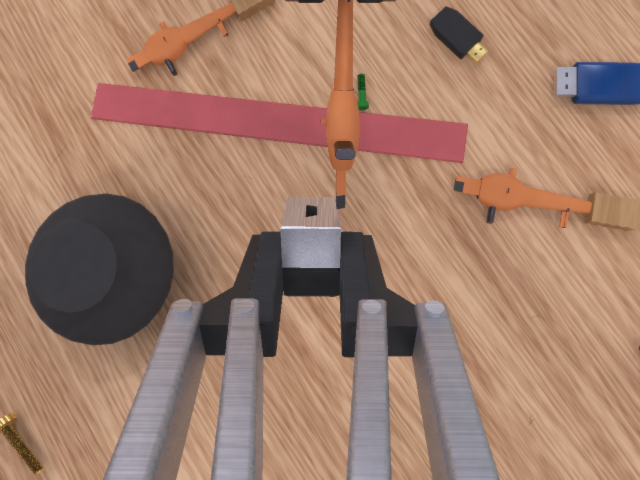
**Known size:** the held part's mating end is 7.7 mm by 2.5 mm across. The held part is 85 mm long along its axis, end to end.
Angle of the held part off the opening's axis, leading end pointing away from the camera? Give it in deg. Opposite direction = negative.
-1

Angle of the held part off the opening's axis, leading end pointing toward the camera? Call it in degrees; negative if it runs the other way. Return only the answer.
1

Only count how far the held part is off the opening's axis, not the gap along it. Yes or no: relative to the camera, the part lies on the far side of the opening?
No

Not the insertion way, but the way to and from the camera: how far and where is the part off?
2.1 mm too close to the camera
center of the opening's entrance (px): x=311, y=210
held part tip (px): x=340, y=204
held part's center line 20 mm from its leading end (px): x=342, y=135
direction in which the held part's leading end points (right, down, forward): [0.00, 0.89, 0.45]
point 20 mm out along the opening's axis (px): x=311, y=144
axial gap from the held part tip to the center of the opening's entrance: 3.0 mm
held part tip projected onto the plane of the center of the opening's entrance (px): x=340, y=213
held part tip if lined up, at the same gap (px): x=311, y=201
